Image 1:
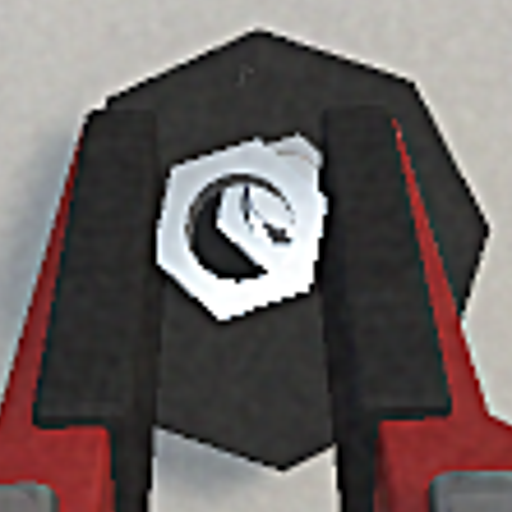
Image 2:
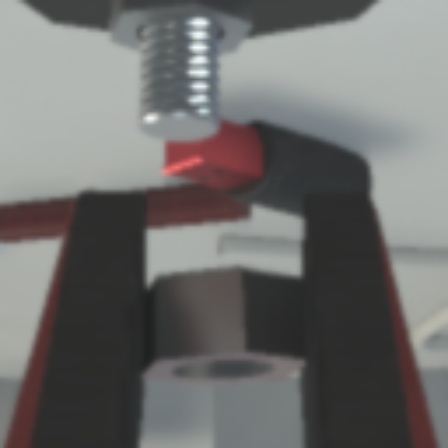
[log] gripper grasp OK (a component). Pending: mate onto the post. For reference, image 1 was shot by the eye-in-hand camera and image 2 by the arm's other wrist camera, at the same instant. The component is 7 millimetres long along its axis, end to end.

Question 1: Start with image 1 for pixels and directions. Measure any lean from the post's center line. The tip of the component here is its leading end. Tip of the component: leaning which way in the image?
Right

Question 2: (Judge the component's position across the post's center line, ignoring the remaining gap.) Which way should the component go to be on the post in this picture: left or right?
right

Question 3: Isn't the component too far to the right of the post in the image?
No

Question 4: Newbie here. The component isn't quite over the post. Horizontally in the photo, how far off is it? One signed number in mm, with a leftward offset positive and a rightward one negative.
+4 mm

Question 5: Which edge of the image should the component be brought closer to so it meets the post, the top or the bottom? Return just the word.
top
